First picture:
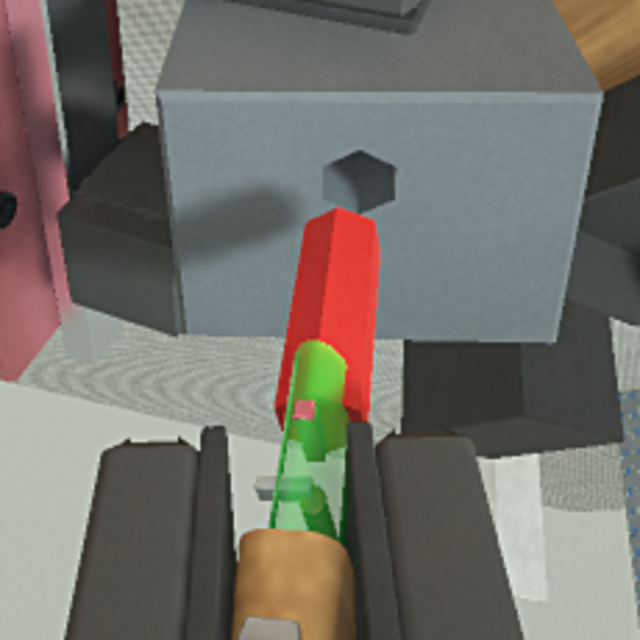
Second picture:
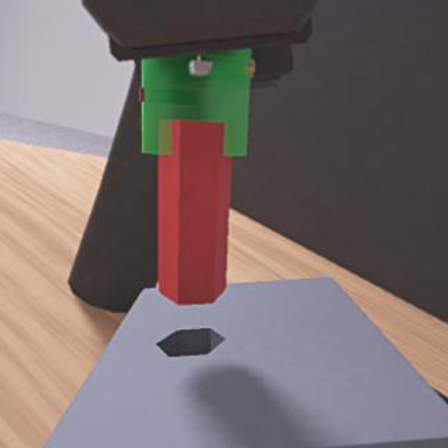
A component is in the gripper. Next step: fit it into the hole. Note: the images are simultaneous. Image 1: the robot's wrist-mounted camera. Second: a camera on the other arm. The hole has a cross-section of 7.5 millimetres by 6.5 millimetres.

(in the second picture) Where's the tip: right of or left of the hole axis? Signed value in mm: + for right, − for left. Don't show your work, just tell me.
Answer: +0.6
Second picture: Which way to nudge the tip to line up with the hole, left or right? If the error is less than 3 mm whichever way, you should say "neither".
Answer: neither
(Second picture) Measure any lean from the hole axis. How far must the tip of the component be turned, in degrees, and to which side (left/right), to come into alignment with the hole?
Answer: 4.6 degrees, right
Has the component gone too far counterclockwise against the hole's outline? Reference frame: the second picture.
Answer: Yes
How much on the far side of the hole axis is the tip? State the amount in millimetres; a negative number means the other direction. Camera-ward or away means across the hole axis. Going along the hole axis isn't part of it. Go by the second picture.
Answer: -1.6
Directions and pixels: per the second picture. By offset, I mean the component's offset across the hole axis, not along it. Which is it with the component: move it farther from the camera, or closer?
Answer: Move it farther from the camera, 1.6 mm.
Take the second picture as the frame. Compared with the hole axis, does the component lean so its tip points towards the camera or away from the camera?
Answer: Away
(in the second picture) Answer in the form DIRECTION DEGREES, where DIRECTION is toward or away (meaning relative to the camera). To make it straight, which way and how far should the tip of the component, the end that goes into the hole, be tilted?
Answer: toward 6.8
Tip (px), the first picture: [343, 234]
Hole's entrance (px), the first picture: [359, 183]
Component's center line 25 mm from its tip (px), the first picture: [305, 551]
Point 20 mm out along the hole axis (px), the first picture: [370, 368]
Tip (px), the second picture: [193, 292]
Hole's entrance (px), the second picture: [190, 341]
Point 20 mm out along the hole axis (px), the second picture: [177, 151]
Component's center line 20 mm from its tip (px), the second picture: [197, 86]
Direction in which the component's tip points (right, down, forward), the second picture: [-0.04, 0.98, 0.21]
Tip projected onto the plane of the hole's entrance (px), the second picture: [196, 347]
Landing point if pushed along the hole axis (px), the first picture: [341, 189]
